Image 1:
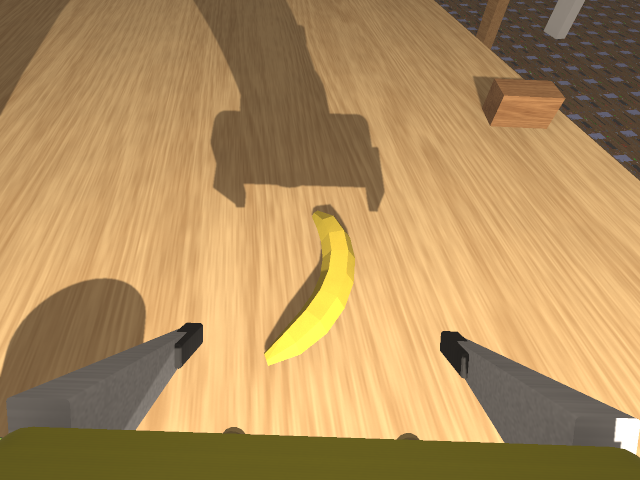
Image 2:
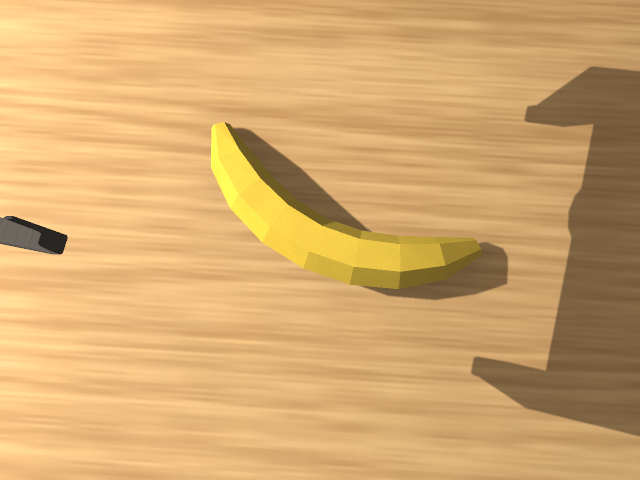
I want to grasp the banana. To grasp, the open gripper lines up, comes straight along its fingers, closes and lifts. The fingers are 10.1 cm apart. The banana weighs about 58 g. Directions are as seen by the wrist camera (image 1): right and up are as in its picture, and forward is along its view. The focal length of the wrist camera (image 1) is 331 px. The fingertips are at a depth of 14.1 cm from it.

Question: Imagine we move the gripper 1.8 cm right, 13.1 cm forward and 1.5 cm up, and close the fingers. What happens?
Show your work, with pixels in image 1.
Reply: Open fingertips: (281, 269) and (403, 273)
Their height above the table: 1.4 cm
Way in: clear.
The fingers overlap it by 1.8 cm from their tips.
Width at the pads: 2.7 cm
Once gripped, the pads press on it about 5° from head-on.
Weight: about 58 g
Center of mass: (326, 277)
The pads can hold that.
Answer: It's held firmly, and lifts cleanly.
